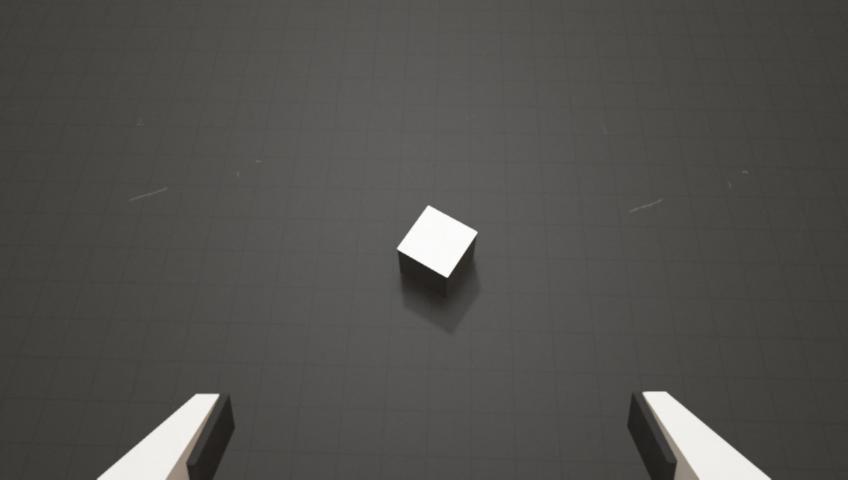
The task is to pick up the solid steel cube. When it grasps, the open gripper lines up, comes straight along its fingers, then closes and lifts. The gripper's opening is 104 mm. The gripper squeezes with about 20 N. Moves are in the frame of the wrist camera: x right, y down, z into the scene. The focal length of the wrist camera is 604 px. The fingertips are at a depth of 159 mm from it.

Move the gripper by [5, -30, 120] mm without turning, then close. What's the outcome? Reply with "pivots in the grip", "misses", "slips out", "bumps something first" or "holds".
slips out
